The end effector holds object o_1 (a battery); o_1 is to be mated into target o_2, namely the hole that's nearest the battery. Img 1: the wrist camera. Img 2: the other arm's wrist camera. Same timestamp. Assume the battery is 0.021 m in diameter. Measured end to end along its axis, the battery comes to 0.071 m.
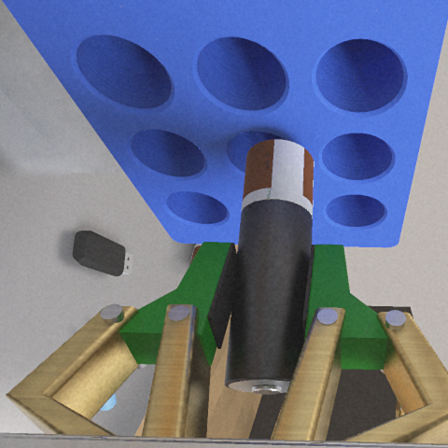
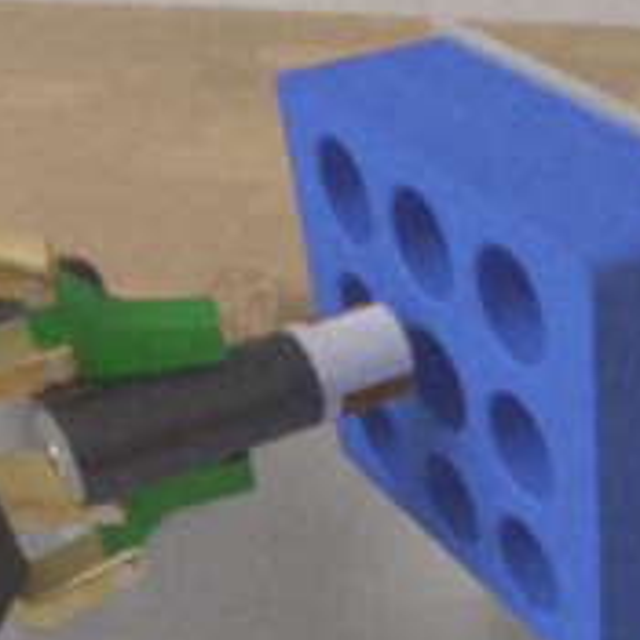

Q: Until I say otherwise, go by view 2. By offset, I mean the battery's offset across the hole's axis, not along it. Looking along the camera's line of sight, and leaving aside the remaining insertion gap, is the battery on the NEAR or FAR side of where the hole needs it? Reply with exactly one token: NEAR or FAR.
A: FAR
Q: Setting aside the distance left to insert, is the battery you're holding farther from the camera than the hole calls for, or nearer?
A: Farther
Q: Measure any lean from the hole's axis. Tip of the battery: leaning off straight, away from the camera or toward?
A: Away
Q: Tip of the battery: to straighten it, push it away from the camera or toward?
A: Toward
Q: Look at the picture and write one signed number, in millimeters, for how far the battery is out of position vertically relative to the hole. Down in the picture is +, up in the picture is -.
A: -10 mm
